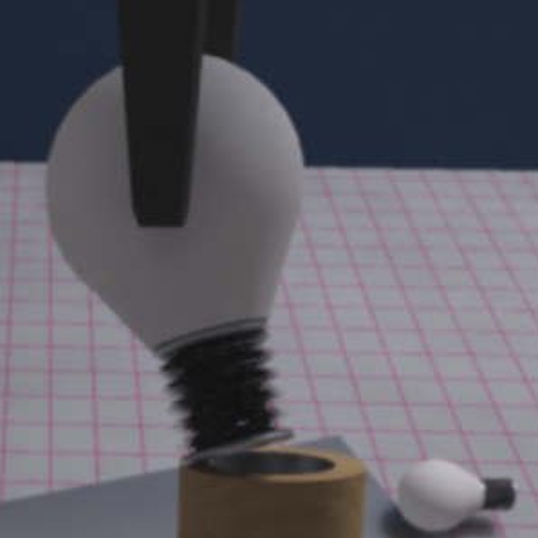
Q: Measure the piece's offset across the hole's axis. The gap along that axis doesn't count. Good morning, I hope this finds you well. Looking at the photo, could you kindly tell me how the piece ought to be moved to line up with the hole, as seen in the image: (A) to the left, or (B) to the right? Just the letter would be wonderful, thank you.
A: B

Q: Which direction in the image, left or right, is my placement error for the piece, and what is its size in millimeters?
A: Left, 3.9 mm

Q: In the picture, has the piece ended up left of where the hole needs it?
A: Yes

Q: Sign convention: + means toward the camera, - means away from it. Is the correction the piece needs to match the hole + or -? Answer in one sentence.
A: The correction is -.

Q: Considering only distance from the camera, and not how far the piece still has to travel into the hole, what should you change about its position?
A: Move it farther from the camera

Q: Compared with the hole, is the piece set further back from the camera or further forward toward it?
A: Further forward

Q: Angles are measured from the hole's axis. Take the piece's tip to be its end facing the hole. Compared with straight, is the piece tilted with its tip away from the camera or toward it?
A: It's tilted with its tip toward the camera.

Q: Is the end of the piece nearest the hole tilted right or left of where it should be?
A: right
